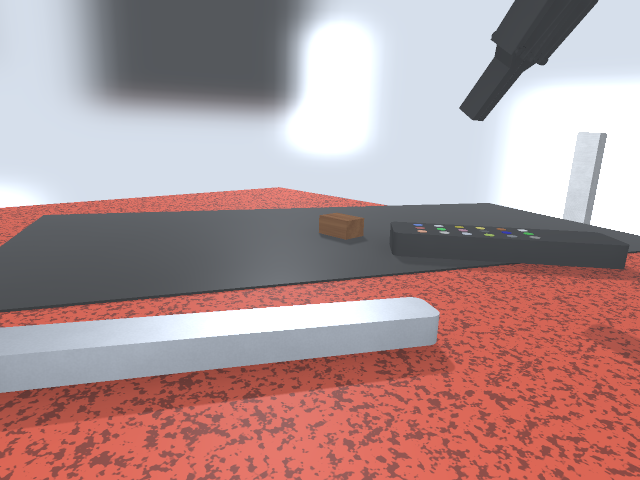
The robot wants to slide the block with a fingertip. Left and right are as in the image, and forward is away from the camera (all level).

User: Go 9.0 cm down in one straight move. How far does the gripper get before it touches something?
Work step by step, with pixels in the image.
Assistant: Path of the gripper's tip: (471, 114) to (456, 237)
Height above the table: 10.1 cm to 1.2 cm
After 8.1 cm, a finger hits the remote at (464, 231).
Answer: About 8.1 cm
